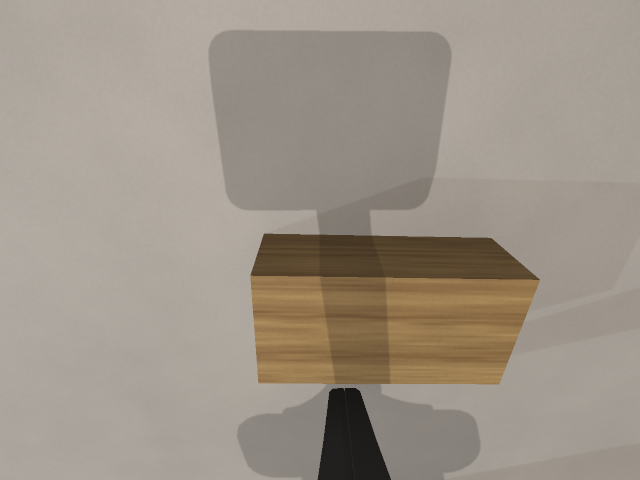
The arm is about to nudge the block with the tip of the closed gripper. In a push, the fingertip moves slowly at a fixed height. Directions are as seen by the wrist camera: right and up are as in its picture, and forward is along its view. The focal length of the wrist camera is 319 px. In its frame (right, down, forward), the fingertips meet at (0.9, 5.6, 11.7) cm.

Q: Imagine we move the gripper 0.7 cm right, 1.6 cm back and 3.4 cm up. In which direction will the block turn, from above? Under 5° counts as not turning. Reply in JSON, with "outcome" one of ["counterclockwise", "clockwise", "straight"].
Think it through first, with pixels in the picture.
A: The push goes from (344, 394) to (371, 310).
In the picture, it goes mostly up.
The center of mass is at (379, 307). Projected to the push's height, it's at (375, 293).
The push's line passes through the center of mass.
Pushing up, through the center of mass, slides it with almost no turn.
Answer: {"outcome": "straight"}
